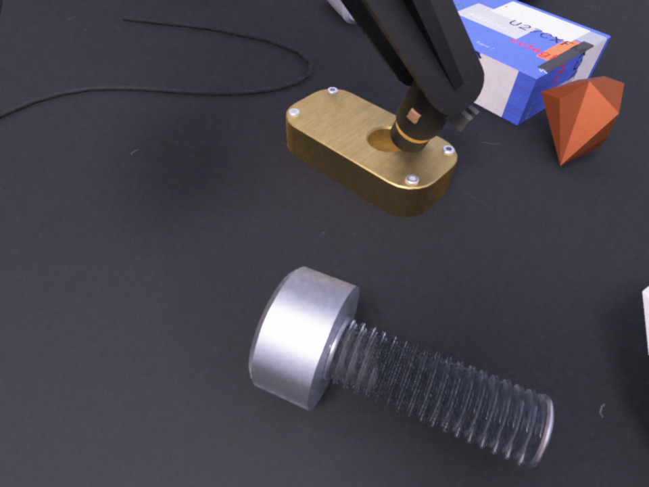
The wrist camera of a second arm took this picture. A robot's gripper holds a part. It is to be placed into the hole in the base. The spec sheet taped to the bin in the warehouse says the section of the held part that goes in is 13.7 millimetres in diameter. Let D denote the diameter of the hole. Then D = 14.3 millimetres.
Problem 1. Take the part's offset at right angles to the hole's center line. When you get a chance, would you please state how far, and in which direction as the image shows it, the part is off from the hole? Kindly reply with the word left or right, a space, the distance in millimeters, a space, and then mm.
right 6.9 mm
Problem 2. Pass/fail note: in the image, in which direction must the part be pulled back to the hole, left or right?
Left
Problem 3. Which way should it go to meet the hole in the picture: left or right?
Left
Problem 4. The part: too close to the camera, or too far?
Too close
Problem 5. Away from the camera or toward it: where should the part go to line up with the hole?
Away from it
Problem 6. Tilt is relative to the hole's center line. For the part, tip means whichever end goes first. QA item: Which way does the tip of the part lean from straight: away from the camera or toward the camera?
The tip leans 14° away from the camera.
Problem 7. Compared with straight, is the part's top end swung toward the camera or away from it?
The top end is swung toward the camera.
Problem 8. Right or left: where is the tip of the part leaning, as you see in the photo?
left
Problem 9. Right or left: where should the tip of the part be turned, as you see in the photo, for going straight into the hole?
right
